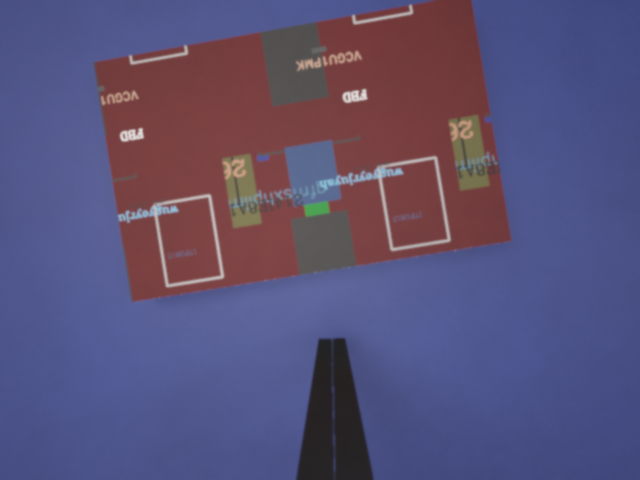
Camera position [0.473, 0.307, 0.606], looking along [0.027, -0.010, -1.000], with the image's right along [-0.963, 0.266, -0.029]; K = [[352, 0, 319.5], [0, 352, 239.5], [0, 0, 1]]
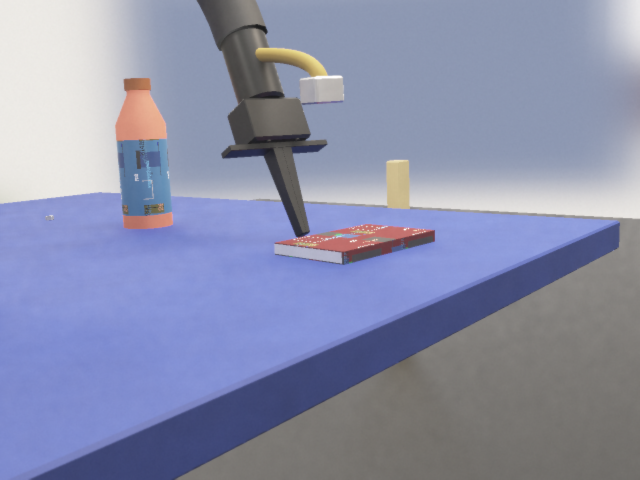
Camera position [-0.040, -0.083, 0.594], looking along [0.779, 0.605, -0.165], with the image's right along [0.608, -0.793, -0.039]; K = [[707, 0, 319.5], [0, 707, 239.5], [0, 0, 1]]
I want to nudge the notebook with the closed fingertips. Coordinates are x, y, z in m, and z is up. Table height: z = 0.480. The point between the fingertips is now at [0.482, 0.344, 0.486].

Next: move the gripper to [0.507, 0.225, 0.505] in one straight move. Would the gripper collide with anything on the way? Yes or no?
Yes

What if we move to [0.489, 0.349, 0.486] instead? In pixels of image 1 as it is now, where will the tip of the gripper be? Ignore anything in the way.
[318, 369]
